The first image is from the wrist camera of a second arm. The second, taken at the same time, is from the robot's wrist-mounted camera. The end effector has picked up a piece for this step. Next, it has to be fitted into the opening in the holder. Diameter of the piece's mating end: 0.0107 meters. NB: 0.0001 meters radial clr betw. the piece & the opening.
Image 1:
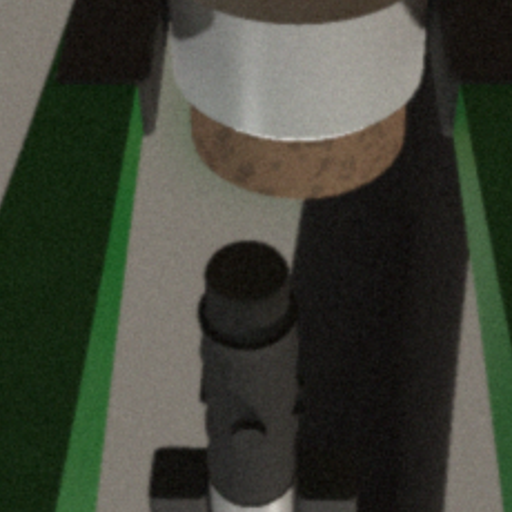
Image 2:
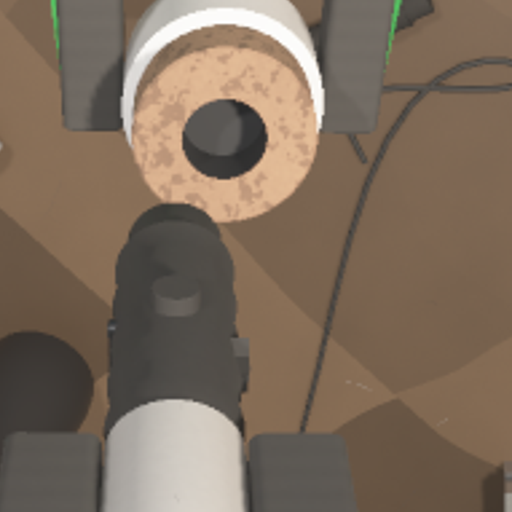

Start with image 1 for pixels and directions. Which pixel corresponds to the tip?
(246, 269)
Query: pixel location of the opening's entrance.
(297, 128)
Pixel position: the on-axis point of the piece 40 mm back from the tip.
(253, 469)
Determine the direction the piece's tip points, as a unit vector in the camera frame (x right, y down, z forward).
[0.00, -0.85, -0.52]
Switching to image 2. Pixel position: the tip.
(174, 242)
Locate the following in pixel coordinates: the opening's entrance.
(224, 139)
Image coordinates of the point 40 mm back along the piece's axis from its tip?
(174, 461)
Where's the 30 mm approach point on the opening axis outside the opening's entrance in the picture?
(232, 257)
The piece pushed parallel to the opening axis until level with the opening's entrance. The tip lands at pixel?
(174, 152)
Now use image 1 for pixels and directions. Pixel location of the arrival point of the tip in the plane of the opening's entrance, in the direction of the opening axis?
(241, 119)
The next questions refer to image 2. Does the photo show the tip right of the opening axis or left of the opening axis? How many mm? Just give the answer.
left, 6.4 mm
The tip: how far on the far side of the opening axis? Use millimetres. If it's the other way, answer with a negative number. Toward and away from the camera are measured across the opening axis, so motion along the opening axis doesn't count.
1.4
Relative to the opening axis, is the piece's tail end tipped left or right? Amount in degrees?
0 deg
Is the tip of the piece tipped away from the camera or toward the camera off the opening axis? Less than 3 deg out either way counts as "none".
none
